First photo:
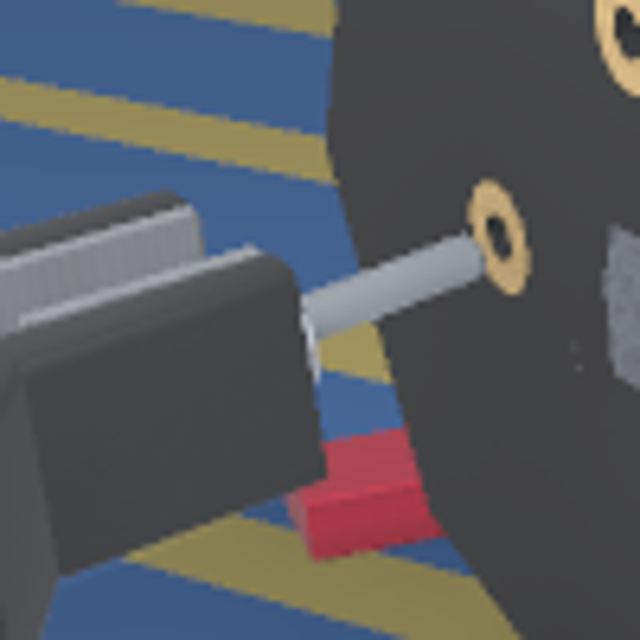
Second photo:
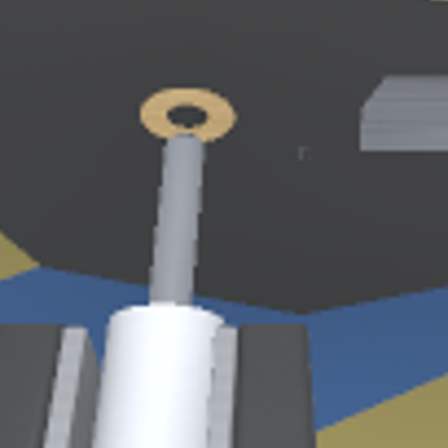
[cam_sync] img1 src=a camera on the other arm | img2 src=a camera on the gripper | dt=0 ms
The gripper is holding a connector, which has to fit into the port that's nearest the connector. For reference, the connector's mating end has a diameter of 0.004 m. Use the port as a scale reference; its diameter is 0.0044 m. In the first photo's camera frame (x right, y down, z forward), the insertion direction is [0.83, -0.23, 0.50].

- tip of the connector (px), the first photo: [477, 253]
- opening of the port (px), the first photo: [499, 237]
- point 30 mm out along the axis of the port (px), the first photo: [174, 329]
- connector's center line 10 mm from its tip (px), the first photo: [373, 293]
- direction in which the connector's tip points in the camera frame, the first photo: [0.82, -0.32, 0.47]
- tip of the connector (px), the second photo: [185, 139]
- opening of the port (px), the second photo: [187, 116]
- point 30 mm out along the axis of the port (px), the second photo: [154, 434]
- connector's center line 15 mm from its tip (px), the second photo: [171, 291]
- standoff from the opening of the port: 2 mm
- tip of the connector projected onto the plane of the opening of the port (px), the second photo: [187, 120]
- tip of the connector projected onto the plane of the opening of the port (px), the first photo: [500, 247]

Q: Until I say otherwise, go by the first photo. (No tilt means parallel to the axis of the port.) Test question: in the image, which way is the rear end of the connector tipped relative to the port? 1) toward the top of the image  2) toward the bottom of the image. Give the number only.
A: 2

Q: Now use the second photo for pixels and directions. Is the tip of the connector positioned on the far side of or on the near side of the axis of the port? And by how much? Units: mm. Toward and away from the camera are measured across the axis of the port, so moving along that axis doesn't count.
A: far side, 1 mm
